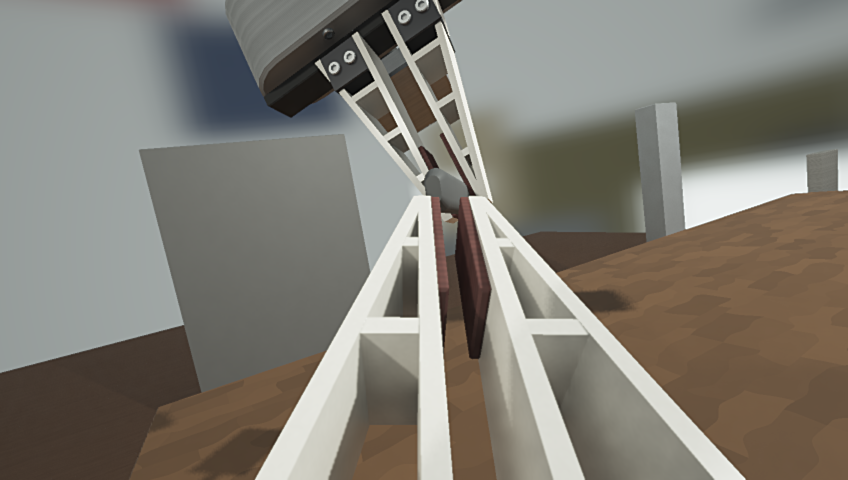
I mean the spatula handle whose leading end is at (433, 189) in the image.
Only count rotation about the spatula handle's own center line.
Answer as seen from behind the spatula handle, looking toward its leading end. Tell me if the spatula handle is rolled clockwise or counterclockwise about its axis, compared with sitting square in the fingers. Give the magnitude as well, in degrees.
counterclockwise, 20°
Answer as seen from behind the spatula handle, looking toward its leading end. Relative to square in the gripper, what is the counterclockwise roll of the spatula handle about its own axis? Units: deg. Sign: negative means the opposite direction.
20
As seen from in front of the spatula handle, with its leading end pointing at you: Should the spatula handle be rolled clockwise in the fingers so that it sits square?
no
